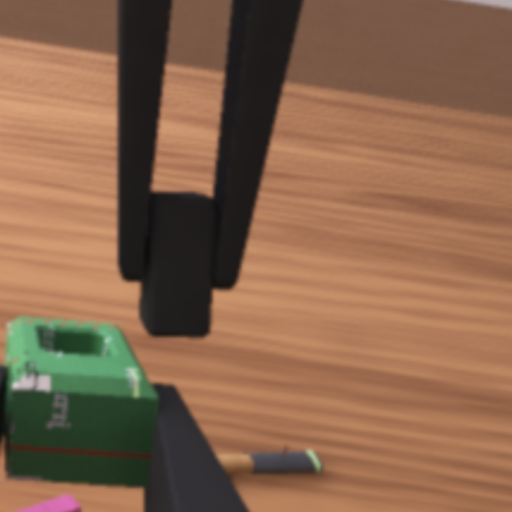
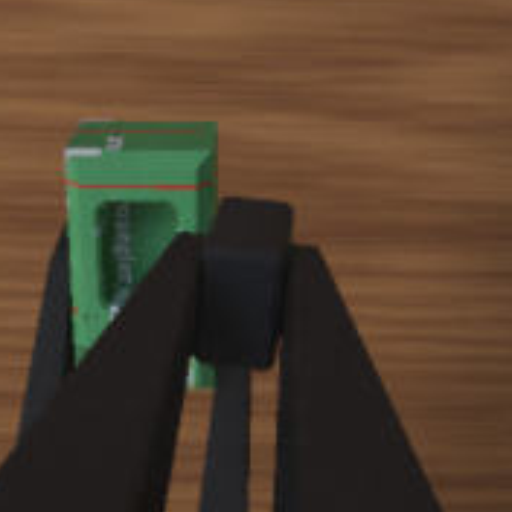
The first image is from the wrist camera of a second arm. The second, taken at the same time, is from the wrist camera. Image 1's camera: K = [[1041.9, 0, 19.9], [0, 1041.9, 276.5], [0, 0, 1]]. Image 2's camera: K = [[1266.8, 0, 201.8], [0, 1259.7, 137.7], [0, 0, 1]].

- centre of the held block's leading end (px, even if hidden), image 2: (253, 250)
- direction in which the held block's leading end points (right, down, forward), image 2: [0.13, -0.26, 0.96]

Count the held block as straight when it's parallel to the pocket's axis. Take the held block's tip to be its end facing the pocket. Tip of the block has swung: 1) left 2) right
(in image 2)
2

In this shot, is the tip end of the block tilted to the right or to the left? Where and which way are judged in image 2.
It's tilted to the right.
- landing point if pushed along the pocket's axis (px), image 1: (171, 343)
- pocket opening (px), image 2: (139, 257)
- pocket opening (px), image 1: (74, 339)
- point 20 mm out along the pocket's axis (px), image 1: (86, 225)

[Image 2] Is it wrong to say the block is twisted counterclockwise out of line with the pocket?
Yes

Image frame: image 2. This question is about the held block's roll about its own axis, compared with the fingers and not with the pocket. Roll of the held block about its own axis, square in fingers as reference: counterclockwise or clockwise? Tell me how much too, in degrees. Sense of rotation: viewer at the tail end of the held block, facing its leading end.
2 degrees counterclockwise
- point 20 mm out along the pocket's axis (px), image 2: (122, 315)
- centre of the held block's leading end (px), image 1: (173, 329)
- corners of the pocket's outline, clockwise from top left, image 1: (38, 325), (103, 330), (115, 356), (43, 350)

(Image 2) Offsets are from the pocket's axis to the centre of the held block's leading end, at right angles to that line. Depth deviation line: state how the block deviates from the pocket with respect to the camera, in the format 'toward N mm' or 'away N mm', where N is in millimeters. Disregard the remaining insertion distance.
toward 6.0 mm

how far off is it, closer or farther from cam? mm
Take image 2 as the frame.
closer, 6.0 mm
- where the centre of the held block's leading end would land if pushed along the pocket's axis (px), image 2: (254, 243)
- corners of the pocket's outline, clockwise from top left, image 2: (98, 203), (177, 204), (180, 310), (103, 309)
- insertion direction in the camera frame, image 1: [-0.08, 0.98, 0.19]

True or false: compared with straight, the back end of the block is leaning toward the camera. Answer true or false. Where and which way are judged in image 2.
true
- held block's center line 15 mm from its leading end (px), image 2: (243, 287)
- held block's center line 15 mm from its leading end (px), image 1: (177, 244)
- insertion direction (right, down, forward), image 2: [0.07, -0.31, 0.95]
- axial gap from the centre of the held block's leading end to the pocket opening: 2.6 mm
